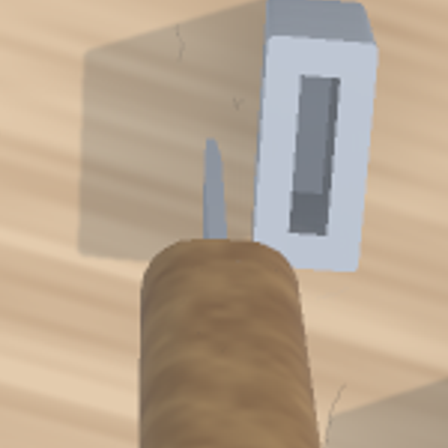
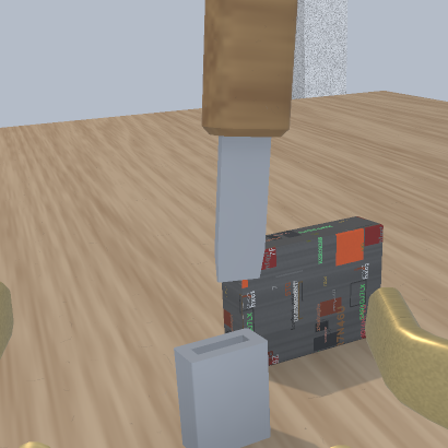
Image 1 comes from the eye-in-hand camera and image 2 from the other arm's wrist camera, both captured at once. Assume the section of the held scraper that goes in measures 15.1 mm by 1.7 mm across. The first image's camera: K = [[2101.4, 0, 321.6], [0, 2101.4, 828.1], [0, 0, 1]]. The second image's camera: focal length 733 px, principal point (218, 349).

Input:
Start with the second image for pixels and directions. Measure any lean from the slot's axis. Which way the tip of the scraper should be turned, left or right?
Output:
It should be turned to the right.
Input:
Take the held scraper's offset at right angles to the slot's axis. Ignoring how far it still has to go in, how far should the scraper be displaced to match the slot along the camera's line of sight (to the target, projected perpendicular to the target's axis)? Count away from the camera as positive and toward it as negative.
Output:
+10 mm
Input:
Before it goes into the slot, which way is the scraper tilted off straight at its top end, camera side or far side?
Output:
Far side
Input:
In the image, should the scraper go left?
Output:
Yes
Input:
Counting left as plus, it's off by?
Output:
-6 mm
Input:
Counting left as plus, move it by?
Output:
6 mm
